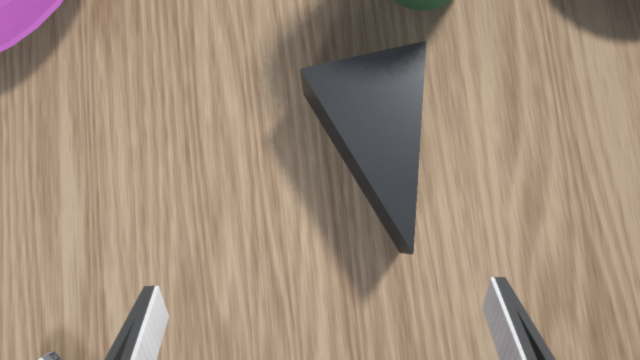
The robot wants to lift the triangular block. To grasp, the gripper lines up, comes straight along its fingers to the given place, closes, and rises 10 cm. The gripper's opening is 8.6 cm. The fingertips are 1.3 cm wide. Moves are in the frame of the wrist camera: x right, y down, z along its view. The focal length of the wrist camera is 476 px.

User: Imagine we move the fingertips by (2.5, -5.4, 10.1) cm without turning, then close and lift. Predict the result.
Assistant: It's held firmly, and lifts cleanly.

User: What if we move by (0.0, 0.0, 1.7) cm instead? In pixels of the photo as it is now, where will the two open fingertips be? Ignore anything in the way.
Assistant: (182, 286) and (466, 279)

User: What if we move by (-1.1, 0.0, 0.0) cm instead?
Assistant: (124, 301) and (445, 293)

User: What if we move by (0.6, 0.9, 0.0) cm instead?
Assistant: (186, 334) and (507, 326)

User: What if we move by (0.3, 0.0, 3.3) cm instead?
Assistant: (204, 276) and (459, 269)

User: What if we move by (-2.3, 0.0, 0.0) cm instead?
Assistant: (79, 301) and (400, 293)

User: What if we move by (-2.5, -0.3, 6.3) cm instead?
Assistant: (154, 252) and (369, 247)
